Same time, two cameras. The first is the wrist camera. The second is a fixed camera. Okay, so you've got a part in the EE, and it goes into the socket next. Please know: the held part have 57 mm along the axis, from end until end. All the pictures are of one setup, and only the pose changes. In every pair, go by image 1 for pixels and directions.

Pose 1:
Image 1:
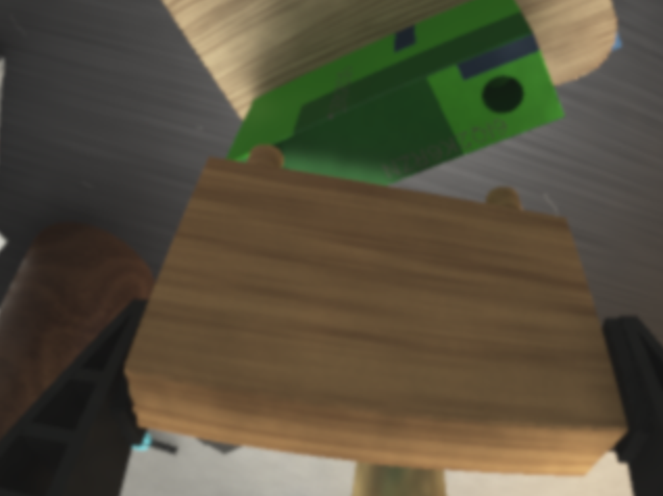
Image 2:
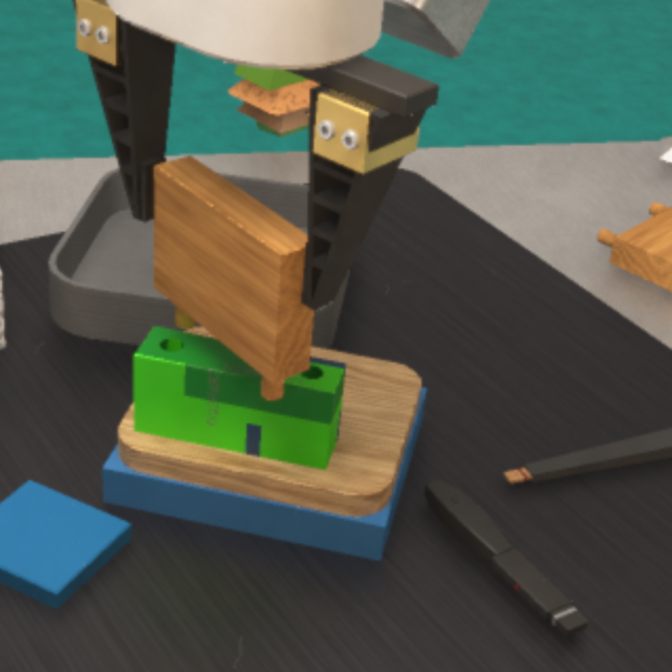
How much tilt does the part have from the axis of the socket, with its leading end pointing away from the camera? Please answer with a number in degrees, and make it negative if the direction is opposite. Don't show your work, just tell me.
-1.7
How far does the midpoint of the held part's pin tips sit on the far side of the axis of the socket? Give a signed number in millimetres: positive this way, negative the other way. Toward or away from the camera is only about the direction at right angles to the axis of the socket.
6.6
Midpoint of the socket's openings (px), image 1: (388, 140)
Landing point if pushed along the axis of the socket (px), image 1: (387, 169)

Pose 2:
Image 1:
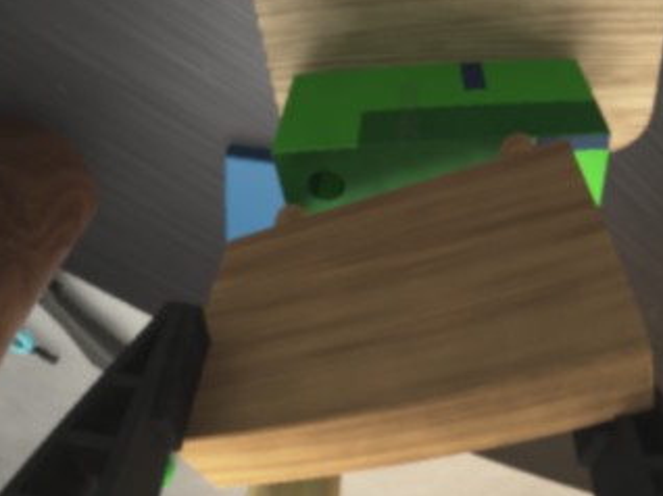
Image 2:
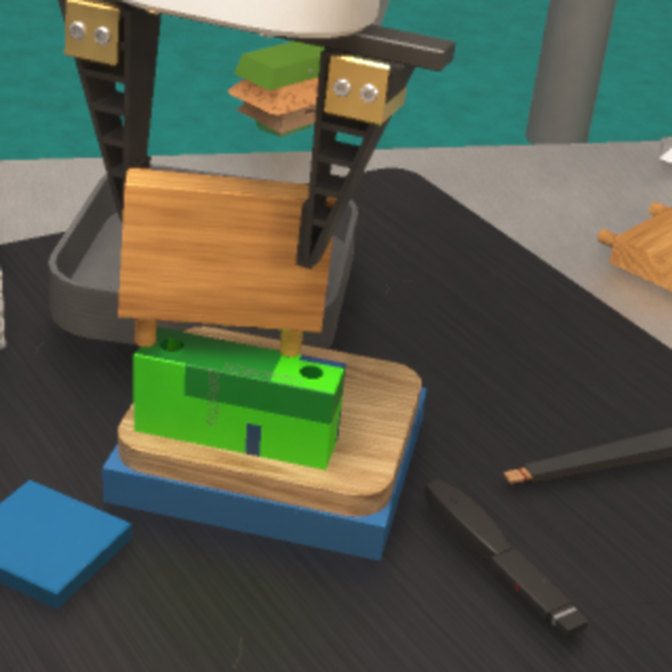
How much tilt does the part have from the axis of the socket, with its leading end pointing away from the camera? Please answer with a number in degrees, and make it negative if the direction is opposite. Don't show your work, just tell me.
5.3
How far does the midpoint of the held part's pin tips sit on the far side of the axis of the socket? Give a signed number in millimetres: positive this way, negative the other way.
-0.8
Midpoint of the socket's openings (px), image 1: (443, 179)
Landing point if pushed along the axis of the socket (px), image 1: (401, 177)
